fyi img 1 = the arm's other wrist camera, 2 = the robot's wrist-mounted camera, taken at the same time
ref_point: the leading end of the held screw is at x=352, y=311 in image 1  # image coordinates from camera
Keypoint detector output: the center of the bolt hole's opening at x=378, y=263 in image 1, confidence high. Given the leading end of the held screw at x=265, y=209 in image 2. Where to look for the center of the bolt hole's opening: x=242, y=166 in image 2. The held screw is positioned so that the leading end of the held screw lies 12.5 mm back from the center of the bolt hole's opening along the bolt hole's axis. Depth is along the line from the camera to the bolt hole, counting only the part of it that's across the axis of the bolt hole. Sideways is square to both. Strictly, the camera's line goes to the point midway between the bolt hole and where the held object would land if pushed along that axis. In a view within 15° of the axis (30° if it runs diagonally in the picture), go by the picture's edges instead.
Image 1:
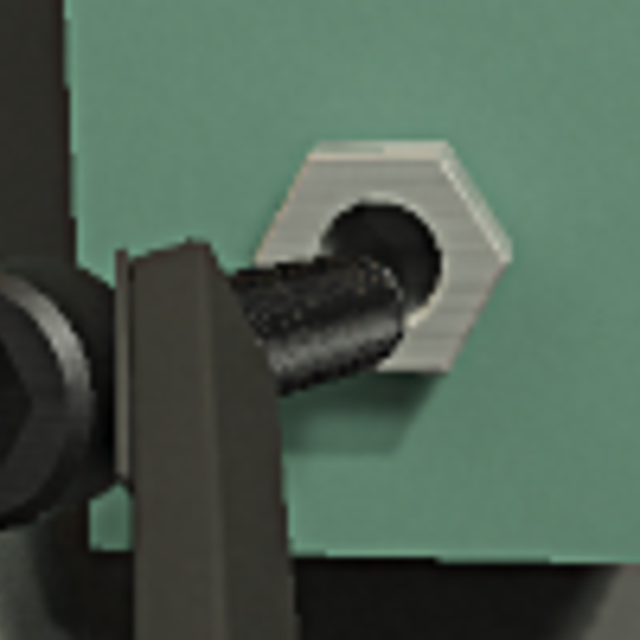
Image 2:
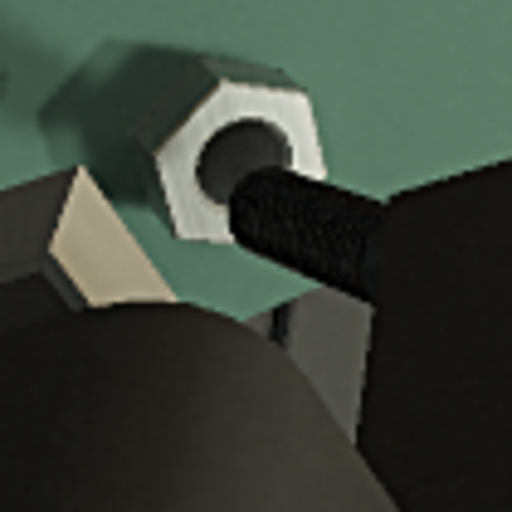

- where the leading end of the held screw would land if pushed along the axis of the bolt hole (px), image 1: x=368, y=285
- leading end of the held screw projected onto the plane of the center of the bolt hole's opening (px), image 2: x=225, y=165
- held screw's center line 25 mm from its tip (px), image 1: x=235, y=338
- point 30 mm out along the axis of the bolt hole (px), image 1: x=337, y=328
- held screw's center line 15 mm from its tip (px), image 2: x=325, y=233
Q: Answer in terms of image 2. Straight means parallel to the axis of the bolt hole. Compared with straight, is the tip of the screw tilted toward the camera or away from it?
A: The tip is tilted 10° away from the camera.
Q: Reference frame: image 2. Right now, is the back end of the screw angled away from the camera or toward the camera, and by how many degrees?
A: Toward the camera, 10 degrees
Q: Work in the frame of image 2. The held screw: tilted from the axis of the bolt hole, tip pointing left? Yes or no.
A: yes
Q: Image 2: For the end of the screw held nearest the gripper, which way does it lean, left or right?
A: right
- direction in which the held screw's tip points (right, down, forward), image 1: [0.48, 0.06, 0.88]
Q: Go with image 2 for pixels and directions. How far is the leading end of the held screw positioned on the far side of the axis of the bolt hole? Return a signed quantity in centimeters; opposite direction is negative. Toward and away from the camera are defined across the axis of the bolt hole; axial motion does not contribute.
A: -0.2
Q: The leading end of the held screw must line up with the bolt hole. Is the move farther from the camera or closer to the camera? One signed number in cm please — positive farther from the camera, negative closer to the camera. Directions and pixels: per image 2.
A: +0.2
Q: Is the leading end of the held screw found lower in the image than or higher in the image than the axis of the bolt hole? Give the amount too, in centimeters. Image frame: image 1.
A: 0.2 cm lower
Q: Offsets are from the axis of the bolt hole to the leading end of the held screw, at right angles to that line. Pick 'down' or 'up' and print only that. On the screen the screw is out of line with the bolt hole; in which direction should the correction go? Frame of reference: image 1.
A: up
